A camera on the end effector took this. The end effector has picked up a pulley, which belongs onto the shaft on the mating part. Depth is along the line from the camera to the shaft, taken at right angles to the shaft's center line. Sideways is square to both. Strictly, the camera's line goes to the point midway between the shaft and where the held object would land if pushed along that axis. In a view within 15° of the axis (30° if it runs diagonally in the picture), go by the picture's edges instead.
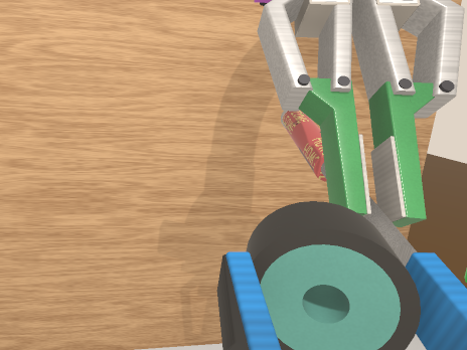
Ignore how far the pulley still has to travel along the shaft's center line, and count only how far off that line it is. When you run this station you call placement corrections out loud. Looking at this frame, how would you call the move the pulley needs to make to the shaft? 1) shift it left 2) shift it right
2

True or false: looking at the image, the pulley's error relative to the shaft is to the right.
False

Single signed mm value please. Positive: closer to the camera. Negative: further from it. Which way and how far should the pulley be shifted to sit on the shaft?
-19.3

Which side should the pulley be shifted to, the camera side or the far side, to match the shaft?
The far side, 19.3 mm.

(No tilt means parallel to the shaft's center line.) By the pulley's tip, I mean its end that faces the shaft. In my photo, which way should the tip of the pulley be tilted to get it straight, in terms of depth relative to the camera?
Toward the camera

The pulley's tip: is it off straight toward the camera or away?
Away, by 14°.

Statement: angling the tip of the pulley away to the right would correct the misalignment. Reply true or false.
false

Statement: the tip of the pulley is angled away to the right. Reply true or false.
true

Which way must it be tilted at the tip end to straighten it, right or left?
left
